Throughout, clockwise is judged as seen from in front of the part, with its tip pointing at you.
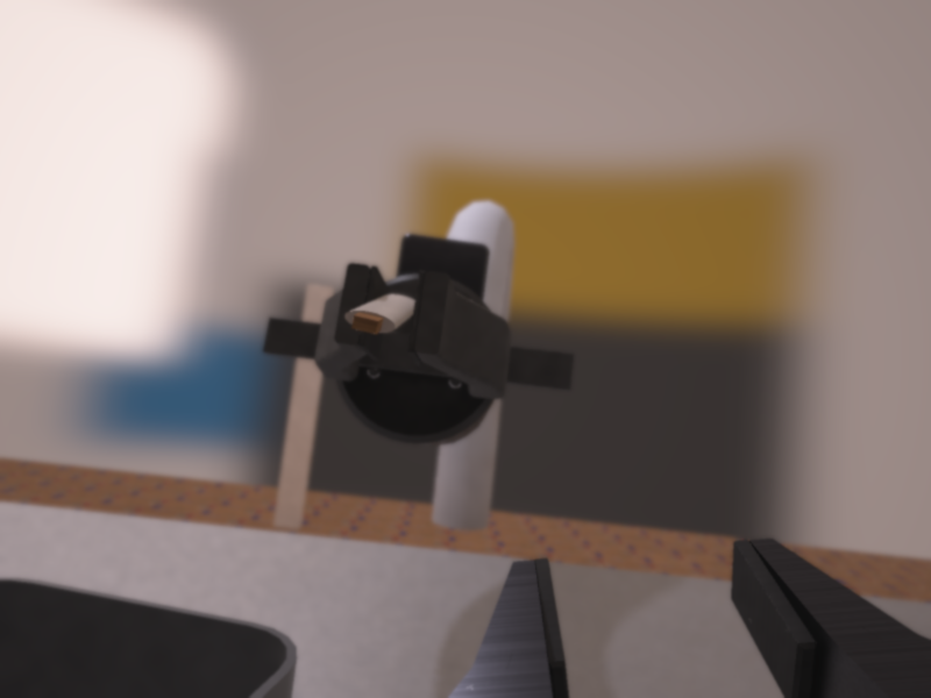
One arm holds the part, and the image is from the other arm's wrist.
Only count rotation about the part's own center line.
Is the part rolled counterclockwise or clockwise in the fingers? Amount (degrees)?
7° clockwise
